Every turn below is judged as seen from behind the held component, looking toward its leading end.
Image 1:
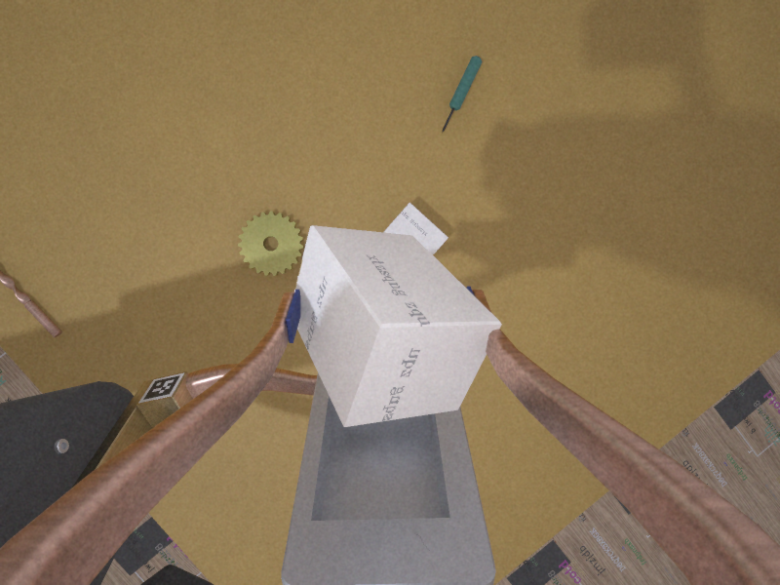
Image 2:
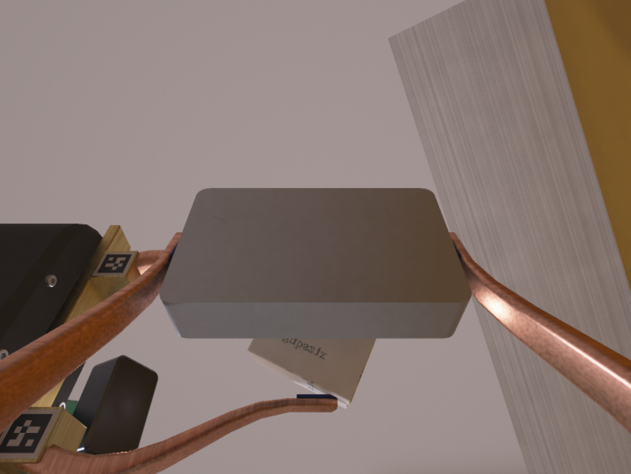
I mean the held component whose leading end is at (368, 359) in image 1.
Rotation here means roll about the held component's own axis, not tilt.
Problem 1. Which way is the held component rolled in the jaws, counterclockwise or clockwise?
counterclockwise
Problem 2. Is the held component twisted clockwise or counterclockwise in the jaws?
counterclockwise
